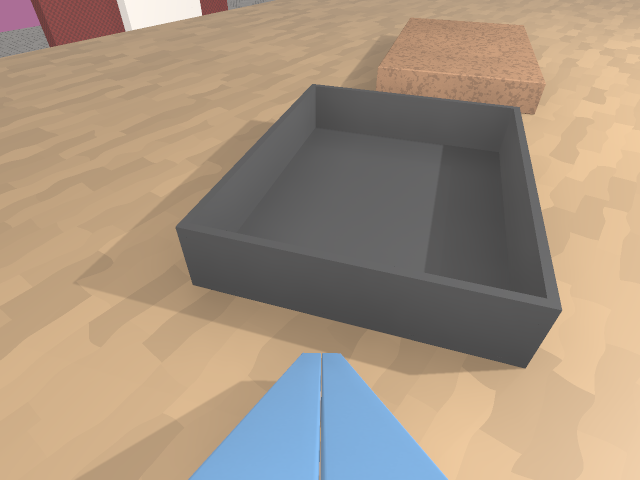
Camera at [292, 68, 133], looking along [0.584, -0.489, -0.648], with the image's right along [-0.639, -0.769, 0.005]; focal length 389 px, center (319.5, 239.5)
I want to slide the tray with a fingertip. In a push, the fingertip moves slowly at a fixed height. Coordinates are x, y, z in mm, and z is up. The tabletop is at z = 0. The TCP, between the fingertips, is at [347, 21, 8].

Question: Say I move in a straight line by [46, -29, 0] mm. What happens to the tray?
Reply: It slides, and turns clockwise by about 5° (seen from above).

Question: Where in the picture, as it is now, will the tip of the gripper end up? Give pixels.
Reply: [305, 268]

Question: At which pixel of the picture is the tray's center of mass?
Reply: [383, 191]
